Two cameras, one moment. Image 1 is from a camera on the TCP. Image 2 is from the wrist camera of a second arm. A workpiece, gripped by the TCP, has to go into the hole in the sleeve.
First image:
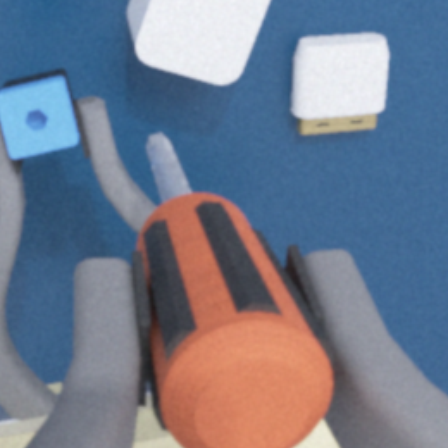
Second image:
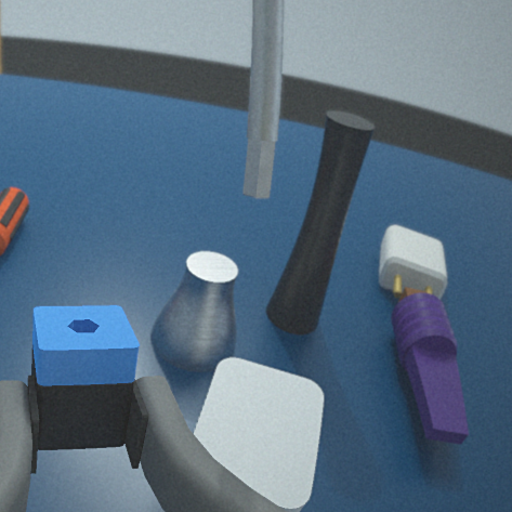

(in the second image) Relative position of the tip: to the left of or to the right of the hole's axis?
right
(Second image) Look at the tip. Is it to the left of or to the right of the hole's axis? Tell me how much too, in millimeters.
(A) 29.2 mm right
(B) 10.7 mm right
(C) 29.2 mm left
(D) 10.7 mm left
A
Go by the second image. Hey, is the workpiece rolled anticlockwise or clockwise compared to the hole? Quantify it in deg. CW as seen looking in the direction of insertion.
anticlockwise, 1.1°
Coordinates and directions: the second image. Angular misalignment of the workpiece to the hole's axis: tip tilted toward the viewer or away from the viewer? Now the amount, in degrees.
0.0°
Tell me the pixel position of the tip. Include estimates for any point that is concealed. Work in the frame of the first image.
(157, 144)
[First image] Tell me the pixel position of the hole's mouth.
(36, 120)
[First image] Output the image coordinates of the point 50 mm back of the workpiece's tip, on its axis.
(181, 210)
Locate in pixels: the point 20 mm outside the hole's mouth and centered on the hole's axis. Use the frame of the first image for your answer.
(31, 136)
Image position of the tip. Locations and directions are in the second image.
(256, 195)
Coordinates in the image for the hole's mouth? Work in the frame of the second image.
(83, 326)
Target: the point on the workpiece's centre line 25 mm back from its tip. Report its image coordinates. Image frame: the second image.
(267, 51)
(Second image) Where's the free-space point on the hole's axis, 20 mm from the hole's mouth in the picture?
(90, 226)
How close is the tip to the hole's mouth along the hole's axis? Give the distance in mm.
27.8 mm
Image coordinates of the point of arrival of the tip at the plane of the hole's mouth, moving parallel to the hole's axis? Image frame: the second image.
(233, 336)
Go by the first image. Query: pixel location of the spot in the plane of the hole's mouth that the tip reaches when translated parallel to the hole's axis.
(148, 119)
